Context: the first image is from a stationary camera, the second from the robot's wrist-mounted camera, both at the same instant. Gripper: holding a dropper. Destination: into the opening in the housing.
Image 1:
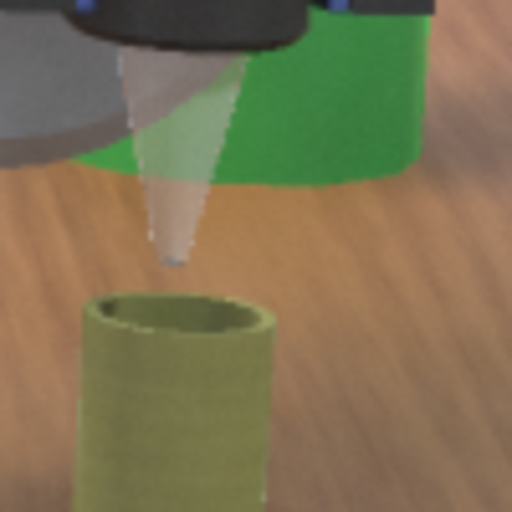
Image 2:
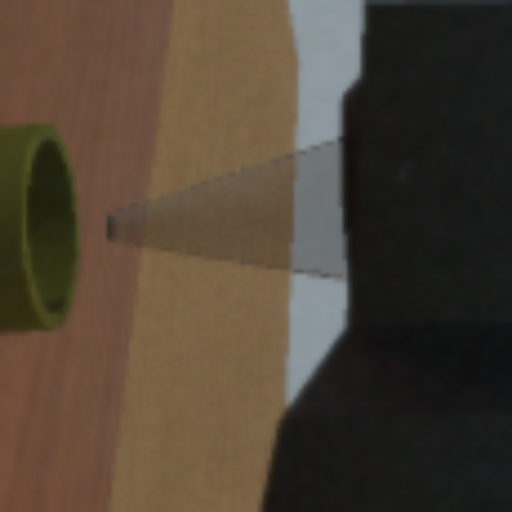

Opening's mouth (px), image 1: (179, 312)
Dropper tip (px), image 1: (170, 262)
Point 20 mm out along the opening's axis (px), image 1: (193, 72)
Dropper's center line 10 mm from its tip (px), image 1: (177, 142)
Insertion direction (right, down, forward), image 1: [-0.08, 0.92, 0.38]
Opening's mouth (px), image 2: (52, 225)
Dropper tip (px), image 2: (109, 227)
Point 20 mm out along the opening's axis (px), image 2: (308, 206)
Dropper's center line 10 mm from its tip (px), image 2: (237, 217)
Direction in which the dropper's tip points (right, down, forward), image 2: [-1.00, 0.07, -0.02]
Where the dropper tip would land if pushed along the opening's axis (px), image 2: (55, 231)
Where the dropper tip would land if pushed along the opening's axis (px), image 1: (168, 312)

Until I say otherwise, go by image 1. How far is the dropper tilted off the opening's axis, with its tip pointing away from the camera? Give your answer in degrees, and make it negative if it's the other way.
0

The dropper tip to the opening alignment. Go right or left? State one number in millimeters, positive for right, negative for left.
1.0

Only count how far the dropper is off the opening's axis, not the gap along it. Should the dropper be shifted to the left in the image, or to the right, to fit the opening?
It should be shifted to the right.

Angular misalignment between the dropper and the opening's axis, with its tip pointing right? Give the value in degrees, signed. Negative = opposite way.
0

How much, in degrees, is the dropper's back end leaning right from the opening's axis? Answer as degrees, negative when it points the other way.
0

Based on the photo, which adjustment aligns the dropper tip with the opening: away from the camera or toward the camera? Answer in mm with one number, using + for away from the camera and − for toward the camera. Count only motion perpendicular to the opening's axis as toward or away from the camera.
0.3

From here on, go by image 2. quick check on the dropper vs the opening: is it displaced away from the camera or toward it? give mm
away from the camera, 0.9 mm

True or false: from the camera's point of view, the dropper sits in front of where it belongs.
False
